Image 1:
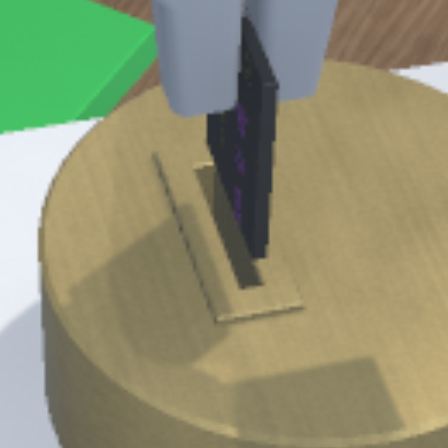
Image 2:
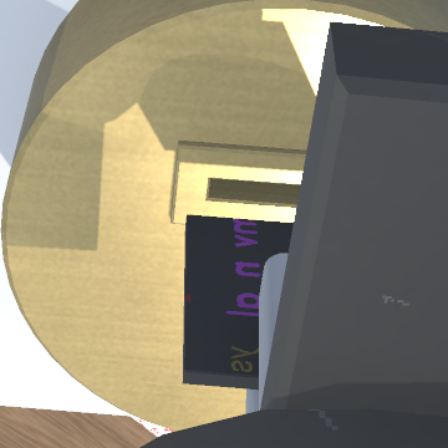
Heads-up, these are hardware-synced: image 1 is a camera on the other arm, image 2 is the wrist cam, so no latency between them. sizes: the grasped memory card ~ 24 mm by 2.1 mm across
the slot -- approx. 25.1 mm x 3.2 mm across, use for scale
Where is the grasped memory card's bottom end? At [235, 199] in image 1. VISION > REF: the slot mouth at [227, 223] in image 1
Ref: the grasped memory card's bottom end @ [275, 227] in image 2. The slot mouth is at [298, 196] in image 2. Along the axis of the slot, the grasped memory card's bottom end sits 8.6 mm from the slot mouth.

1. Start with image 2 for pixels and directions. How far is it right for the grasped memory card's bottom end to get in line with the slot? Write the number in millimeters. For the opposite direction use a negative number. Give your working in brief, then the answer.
Leading end at [275, 227], slot at [298, 196]
Gap along the axis ≈ 8.6 mm
Pushed straight in, it lands at [272, 193]
Its miss has a component of 26.3 px left
Scale that way ≈ 7.25 px/mm
Offset = 26.3 / 7.25 = 3.6 mm
So: 3.6
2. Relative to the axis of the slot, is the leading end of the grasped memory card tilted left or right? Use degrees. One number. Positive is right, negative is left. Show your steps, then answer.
Leading end at [275, 227]
10 mm back along its center line: [279, 270]
If it were straight, that would be at [279, 270]
The difference has a component of 0.0 px left
At about 7.98 px/mm, that's 0.0 / 7.98 = 0.0 mm
Its tail end leans asin(0.0 / 10) = 0° that way
So: 0
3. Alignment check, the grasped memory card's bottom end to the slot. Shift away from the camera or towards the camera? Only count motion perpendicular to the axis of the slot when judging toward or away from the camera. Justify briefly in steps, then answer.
Image 2: leading end at [275, 227], slot at [298, 196]
Image 1: leading end at [235, 199], slot at [227, 223]
Let g be the gap along the axis, d the offset away from image 2's camera, and s the offset to the right in image 2
s ≈ -3.6 mm
In image 2 it looks 3.7 mm out along the axis: 0.54 g + 0.84 d + 0.02 s = 3.7
In image 1 it looks 1.0 mm across the axis (right is positive): 0.85 d - 0.52 s = 1.0
Solving: g = 8.6 mm, d = -1.0 mm
So: away
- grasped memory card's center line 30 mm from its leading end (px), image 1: [243, 34]
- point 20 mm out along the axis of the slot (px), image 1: [232, 121]
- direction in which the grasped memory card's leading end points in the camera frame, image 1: [-0.06, 0.65, 0.76]
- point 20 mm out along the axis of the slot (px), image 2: [310, 280]
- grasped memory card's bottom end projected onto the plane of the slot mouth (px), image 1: [233, 242]
